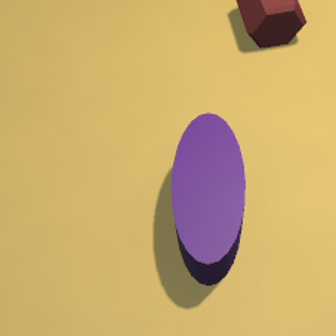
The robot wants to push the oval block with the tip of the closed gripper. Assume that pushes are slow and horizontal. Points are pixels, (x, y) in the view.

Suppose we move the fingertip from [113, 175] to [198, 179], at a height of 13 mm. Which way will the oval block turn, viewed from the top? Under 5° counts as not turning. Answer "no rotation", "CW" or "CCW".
CW
